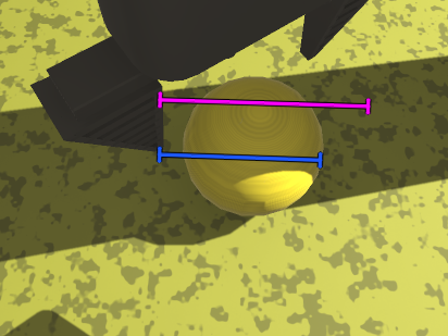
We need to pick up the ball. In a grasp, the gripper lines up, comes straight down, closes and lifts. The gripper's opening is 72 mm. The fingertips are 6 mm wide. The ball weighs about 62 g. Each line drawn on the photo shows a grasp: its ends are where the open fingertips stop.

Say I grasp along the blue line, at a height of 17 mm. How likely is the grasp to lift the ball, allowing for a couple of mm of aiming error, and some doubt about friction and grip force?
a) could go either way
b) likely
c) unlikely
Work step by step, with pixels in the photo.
Open fingertips: (159, 154) and (320, 160)
Way in: clear.
The fingers overlap it by 41 mm from their tips.
Width at the pads: 57 mm
Once gripped, the pads press on it head-on.
Weight: about 62 g
Center of mass: (251, 146), 0 mm horizontally from the middle of where it's gripped
The pads can hold that.
Answer: b
